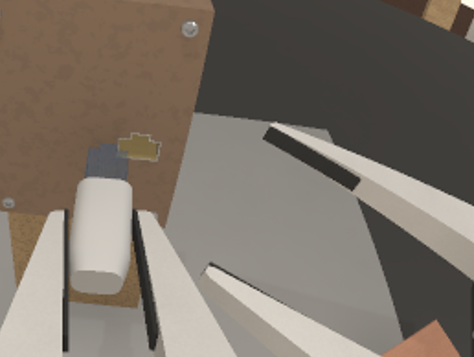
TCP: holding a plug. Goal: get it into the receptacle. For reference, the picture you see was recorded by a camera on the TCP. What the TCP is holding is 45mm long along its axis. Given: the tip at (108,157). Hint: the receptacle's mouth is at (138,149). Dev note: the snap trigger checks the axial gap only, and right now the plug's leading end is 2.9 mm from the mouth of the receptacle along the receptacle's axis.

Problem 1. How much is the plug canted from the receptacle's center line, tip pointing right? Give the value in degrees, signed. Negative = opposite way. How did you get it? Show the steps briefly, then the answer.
Tip at (108,157)
30 mm back along its center line: (100,235)
If it were straight, that would be at (100,235)
The difference has a component of 0.0 px right
At about 3.93 px/mm, that's 0.0 / 3.93 = 0.0 mm
Its back end leans asin(0.0 / 30) = 0° that way
So: 0
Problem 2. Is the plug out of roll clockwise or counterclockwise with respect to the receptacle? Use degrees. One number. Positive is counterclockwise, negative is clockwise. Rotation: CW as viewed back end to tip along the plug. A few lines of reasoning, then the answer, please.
Across its tip, its midline runs from (88,155) to (127,158)
Matched to the receptacle, that would run from (88,155) to (127,159)
So it's rolled about 2° counterclockwise
So: 2
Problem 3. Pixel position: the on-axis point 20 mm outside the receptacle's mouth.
(137,197)
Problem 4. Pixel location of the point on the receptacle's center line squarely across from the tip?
(138,155)
